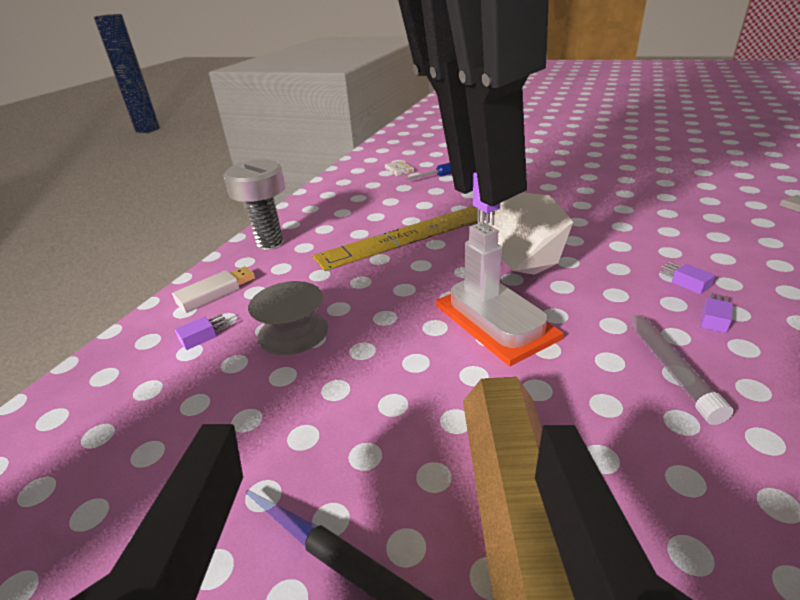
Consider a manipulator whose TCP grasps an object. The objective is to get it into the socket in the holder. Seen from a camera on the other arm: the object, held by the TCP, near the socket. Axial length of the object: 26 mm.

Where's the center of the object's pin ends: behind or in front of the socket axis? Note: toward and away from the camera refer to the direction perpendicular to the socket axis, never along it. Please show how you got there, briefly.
Lower end at [485, 223], socket at [484, 228]
Gap along the axis ≈ 1.5 mm
Pushed straight in, it lands at [485, 225]
Its miss has a component of 2.4 px away from the viewer
Scale that way ≈ 0.9 px/mm
Offset = 2.4 / 0.9 = 2.7 mm
Final answer: Behind
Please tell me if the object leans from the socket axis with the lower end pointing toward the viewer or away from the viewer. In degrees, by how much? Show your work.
If it were straight, the object would be seen about 64° from end-on
It's seen about 64° from end-on
Its rear end leans 64 - 64 = 0°
Final answer: 0°
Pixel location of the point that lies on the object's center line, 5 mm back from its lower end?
[486, 214]
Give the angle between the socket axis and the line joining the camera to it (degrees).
63°
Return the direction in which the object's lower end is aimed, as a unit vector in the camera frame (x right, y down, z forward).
[0.06, 0.82, 0.57]
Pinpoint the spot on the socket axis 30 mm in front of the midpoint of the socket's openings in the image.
[486, 170]
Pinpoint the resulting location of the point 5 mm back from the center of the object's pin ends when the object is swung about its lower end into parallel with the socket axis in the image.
[486, 214]
